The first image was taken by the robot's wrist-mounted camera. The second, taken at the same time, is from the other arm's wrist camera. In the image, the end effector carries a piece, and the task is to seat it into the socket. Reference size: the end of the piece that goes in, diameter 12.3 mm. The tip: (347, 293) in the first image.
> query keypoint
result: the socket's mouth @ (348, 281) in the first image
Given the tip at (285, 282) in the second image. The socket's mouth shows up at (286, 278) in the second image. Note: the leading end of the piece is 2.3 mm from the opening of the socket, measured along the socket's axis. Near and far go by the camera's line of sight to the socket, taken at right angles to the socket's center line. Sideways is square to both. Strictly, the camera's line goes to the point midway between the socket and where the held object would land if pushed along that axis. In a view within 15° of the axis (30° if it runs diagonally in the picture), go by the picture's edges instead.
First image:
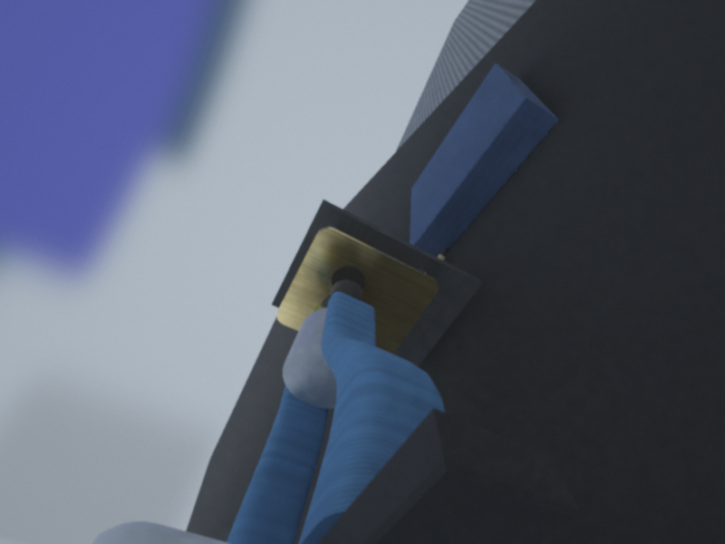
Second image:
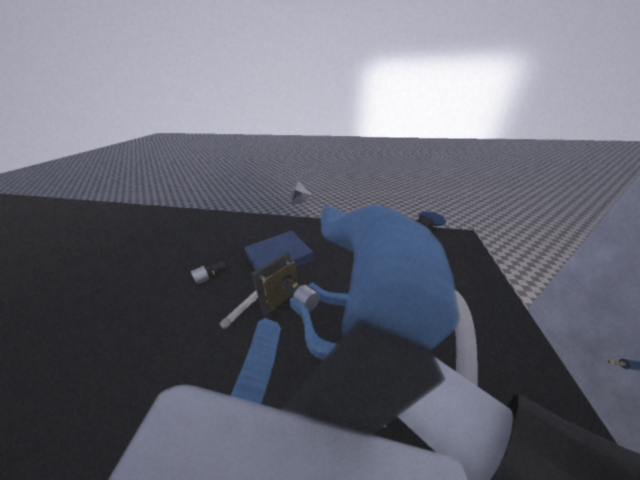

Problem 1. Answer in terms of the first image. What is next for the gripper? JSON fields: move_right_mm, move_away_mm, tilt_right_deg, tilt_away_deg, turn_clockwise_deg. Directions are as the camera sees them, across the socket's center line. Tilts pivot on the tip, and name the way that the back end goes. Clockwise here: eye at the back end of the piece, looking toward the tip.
{"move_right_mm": 0.0, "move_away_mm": -4.1, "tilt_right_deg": 5, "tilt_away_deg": 1, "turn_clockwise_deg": 0}

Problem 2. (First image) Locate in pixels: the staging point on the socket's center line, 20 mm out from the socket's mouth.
(345, 309)

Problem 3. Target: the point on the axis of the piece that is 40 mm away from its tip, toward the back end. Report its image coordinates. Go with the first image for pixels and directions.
(327, 360)

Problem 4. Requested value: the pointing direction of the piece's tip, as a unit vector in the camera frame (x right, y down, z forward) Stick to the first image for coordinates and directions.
[0.09, -0.44, 0.89]

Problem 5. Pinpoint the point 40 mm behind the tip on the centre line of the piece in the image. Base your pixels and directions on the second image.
(307, 298)

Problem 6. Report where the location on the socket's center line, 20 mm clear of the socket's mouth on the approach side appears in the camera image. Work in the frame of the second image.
(297, 287)

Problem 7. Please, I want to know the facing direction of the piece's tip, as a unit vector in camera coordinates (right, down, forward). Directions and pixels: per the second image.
[-0.70, -0.33, 0.64]

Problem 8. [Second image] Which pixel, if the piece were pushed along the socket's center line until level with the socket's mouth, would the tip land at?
(284, 281)

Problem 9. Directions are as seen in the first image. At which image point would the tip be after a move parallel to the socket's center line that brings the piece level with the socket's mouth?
(347, 290)
